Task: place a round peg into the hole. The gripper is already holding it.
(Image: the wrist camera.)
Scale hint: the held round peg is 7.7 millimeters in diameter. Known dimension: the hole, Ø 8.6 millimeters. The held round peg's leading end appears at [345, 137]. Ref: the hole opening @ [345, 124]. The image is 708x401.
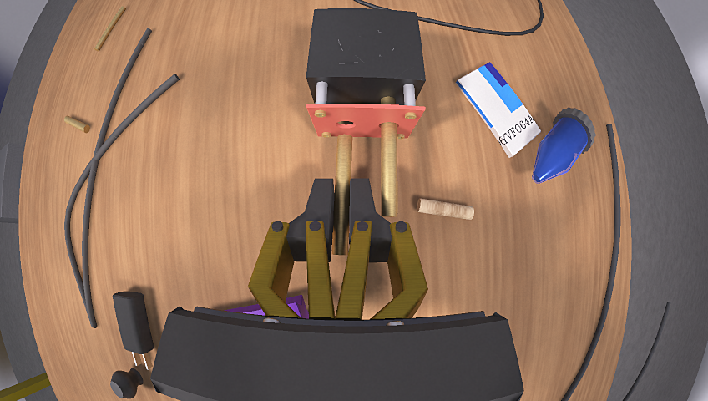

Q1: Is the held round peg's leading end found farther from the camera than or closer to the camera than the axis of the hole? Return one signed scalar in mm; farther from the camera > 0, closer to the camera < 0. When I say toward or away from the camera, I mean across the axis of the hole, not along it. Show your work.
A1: Tip at [345, 137], hole at [345, 124]
Gap along the axis ≈ 4.1 mm
Pushed straight in, it lands at [345, 129]
Its miss has a component of 5.0 px farther from the camera
Scale that way ≈ 0.69 px/mm
Offset = 5.0 / 0.69 = 7.2 mm
Answer: +7.2

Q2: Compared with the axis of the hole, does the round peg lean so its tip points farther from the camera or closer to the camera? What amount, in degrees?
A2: farther, 3 deg

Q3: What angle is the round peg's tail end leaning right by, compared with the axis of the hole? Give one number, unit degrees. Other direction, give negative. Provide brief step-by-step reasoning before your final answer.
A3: Tip at [345, 137]
50 mm back along its center line: [340, 235]
If it were straight, that would be at [343, 235]
The difference has a component of 2.3 px left
At about 2.07 px/mm, that's 2.3 / 2.07 = 1.1 mm
Its tail end leans asin(1.1 / 50) = 1° that way, so its tip points right
Answer: -1
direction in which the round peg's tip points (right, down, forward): [0.04, -0.99, 0.15]
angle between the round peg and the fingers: 38 deg
